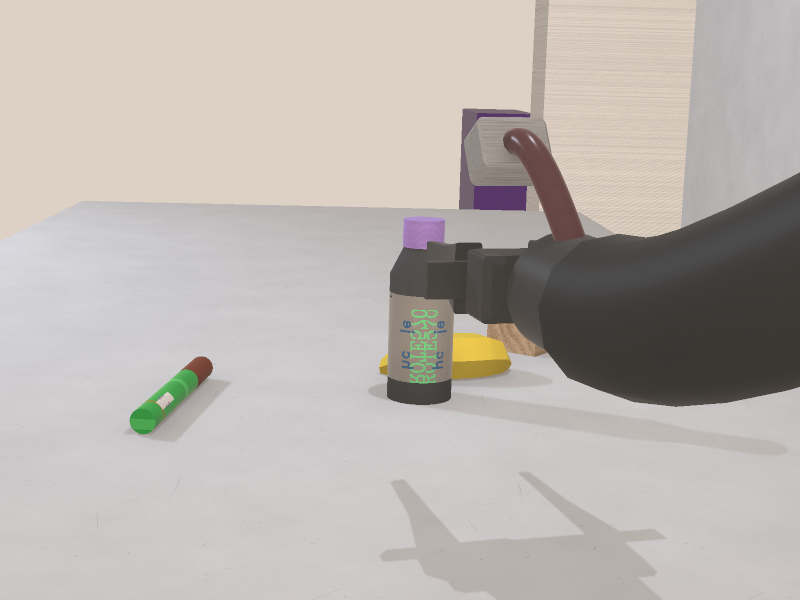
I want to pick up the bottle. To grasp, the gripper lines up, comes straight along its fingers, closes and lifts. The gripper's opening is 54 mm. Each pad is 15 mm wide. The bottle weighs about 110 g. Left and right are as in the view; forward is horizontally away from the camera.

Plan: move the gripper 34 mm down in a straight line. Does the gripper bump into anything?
No
